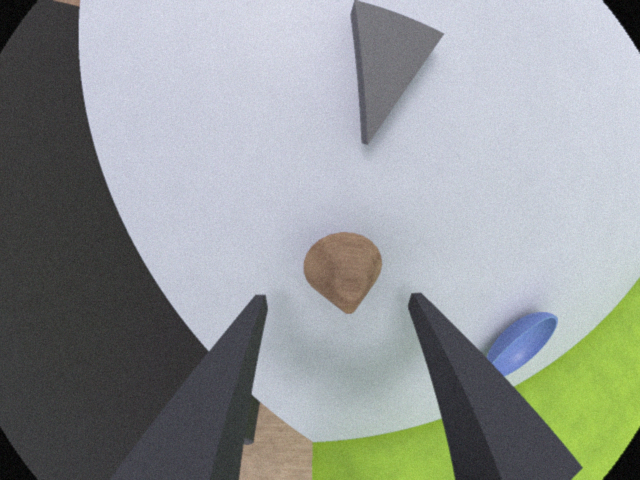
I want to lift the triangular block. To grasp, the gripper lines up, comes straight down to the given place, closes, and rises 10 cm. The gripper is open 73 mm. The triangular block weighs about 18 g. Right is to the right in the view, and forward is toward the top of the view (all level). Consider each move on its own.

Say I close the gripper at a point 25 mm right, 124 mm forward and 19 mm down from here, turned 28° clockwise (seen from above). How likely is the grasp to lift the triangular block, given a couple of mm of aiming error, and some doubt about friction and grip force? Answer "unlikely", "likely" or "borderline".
likely

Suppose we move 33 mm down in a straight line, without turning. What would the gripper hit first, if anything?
The table

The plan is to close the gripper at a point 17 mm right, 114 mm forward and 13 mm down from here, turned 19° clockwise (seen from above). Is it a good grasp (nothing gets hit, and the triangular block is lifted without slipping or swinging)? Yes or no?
Yes

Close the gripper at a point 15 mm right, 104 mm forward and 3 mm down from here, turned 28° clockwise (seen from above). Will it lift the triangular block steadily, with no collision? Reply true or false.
false

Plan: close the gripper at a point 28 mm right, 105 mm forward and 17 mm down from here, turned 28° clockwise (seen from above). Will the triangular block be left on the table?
No.

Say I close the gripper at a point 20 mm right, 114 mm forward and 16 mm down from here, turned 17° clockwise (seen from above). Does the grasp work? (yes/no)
yes

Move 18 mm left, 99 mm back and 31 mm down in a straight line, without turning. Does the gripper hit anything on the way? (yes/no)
yes

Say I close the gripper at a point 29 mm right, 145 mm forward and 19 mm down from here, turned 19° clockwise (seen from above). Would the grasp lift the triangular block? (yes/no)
no

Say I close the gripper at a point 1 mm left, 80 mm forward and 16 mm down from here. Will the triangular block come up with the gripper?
Yes.

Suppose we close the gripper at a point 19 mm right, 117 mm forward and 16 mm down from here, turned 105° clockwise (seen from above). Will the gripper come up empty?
Yes.

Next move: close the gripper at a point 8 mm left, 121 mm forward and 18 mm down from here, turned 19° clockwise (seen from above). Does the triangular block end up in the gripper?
No.

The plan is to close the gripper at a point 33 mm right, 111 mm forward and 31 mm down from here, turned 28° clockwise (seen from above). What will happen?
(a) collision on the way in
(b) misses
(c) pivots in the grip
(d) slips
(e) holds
a

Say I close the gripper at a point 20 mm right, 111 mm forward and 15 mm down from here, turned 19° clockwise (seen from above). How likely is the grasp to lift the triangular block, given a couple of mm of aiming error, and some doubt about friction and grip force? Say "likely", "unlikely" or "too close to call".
likely
